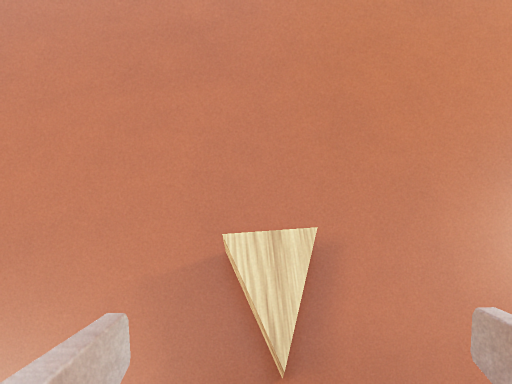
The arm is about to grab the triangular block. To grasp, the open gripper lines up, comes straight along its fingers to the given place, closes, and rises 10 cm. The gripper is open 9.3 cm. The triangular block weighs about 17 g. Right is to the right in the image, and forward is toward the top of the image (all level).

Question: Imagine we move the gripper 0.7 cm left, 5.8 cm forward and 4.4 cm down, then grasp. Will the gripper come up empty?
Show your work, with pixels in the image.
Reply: Open fingertips: (168, 228) and (369, 224)
Their height above the table: 2.5 cm
Way in: clear.
Between the pads: nothing. They close 0.1 cm short of it.
Answer: Yes
